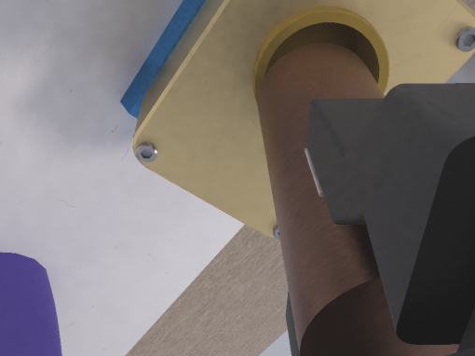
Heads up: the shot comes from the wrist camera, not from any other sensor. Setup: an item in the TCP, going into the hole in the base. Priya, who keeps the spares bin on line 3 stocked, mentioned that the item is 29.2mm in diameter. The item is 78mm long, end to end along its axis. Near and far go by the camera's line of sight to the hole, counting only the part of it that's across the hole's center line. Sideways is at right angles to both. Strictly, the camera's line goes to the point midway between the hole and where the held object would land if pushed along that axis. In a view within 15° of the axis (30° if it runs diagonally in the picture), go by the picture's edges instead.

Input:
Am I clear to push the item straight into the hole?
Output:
No. Swing the item's rear end 2° nearer to the camera, pivoting on its leading end. Move the item 3 mm to the right and 1 mm nearer to the camera. Then push it straight in.
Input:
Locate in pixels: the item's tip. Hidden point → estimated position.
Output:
[314, 99]
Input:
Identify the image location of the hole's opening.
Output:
[321, 81]
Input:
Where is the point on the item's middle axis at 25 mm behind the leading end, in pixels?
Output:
[333, 150]
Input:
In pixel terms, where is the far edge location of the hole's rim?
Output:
[341, 127]
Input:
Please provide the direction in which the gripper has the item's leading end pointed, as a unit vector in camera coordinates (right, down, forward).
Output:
[-0.01, -0.62, 0.78]
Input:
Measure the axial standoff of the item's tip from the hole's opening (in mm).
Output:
5
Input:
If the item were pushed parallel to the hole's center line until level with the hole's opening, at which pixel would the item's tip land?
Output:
[311, 91]
